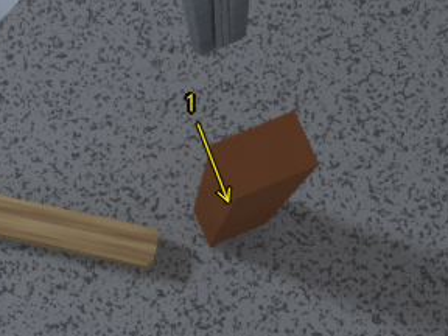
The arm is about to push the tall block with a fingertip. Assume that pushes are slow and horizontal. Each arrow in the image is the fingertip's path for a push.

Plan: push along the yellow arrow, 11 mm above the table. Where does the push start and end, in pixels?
From (197, 123) to (228, 201)

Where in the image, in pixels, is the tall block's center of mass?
(243, 191)

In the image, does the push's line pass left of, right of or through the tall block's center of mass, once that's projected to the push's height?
Through it

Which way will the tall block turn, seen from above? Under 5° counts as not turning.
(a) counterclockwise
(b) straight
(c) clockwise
b
